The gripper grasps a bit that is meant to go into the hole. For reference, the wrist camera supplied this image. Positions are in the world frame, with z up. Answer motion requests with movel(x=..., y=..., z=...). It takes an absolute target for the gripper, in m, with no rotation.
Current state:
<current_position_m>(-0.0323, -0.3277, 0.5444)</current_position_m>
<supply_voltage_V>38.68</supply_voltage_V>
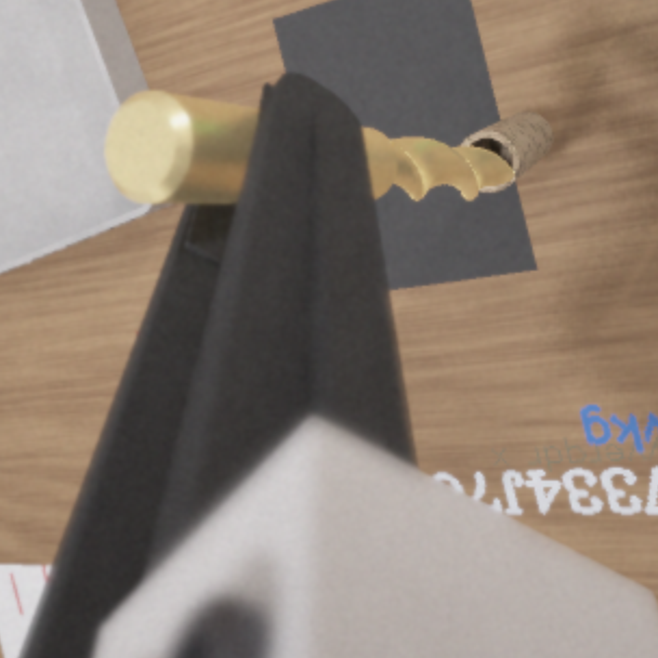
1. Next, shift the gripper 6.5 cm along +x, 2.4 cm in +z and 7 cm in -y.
movel(x=0.0327, y=-0.3977, z=0.5684)
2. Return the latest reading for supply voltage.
38.68 V
